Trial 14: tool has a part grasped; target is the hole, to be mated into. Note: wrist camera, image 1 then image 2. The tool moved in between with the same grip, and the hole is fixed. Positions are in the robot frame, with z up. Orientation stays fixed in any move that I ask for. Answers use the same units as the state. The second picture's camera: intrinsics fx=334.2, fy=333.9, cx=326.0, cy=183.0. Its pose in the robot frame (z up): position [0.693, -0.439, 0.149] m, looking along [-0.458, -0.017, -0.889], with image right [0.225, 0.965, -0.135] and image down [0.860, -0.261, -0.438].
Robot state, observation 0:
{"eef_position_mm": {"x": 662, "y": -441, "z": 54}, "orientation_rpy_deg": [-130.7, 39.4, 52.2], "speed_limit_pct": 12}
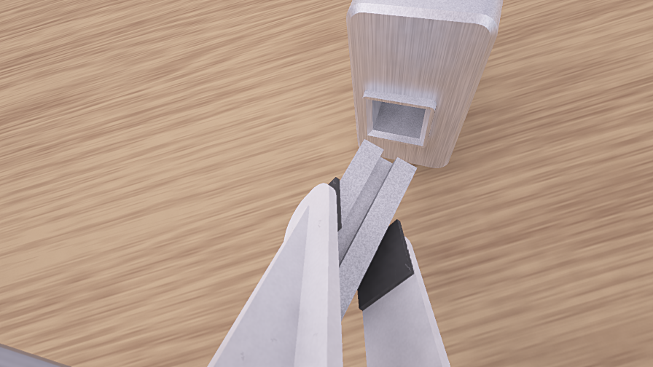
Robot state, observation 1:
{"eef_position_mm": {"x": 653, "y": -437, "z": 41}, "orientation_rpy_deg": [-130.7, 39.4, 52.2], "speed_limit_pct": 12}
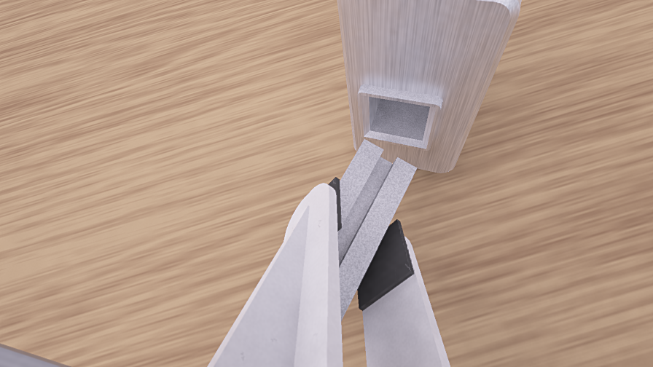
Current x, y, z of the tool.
{"x": 653, "y": -437, "z": 41}

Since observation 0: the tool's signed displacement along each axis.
{"x": -9, "y": 4, "z": -13}

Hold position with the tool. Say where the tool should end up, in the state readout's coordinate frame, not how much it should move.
{"x": 653, "y": -437, "z": 41}
